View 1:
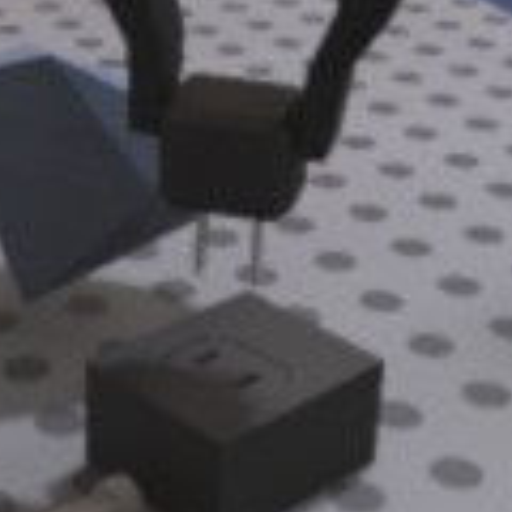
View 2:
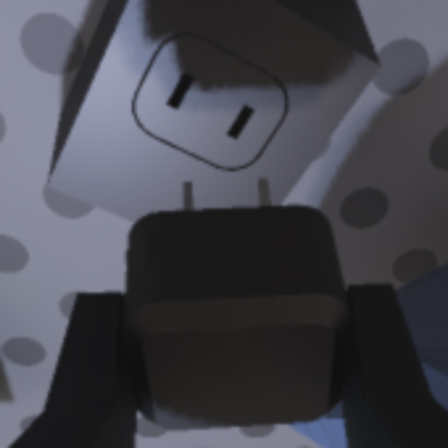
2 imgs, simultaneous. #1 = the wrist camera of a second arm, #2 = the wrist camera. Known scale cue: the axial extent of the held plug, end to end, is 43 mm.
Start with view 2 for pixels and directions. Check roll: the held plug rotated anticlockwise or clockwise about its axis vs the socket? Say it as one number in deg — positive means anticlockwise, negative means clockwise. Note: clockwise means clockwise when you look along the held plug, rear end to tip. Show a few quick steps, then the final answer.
Across its tip, its midline runs from (184, 196) to (267, 192)
Matched to the socket, that would run from (188, 177) to (261, 210)
So it's rolled about 31° anticlockwise
Final answer: 31
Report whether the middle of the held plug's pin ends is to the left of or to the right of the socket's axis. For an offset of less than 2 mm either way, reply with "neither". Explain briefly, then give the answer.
Tip at (225, 194), socket at (210, 107)
Gap along the axis ≈ 22.2 mm
Pushed straight in, it lands at (220, 125)
Its miss has a component of 8.0 px to the right
Scale that way ≈ 5.31 px/mm
Offset = 8.0 / 5.31 = 1.5 mm
Final answer: neither
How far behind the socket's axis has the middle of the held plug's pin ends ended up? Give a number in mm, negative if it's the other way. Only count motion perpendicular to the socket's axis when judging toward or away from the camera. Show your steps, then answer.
View 2: tip at (225, 194), socket at (210, 107)
View 1: tip at (228, 273), socket at (226, 368)
Let g be the gap along the axis, d the offset away from view 2's camera, and s the offset to the right in view 2
s ≈ 1.5 mm
In view 2 it looks 13.9 mm out along the axis: 0.48 g + 0.88 d - 0.01 s = 13.9
In view 1 it looks 21.0 mm out along the axis: 0.86 g + 0.51 d + 0.1 s = 21.0
Solving: g = 22.0 mm, d = 3.8 mm
Final answer: 3.8
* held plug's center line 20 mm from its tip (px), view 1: (232, 191)
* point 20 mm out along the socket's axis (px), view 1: (230, 290)
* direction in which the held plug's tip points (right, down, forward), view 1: [-0.03, 0.91, 0.41]
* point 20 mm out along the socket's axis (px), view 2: (215, 168)
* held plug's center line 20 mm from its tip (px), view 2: (231, 270)
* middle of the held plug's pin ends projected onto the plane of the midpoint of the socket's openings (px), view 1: (223, 359)
